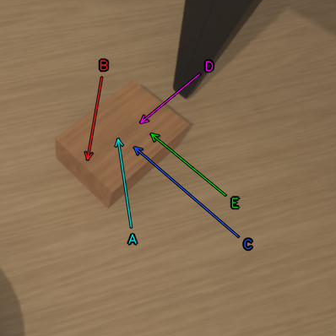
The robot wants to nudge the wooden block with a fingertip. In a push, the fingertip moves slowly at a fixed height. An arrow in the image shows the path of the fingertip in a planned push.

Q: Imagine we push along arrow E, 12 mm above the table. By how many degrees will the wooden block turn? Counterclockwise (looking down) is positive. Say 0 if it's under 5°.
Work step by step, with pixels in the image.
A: The push goes from (225, 195) to (151, 134).
In the image, it goes mostly left.
The center of mass is at (120, 141).
The push's line passes above the center of mass.
Pushing left, above the center of mass, turns it counterclockwise.
Answer: 20
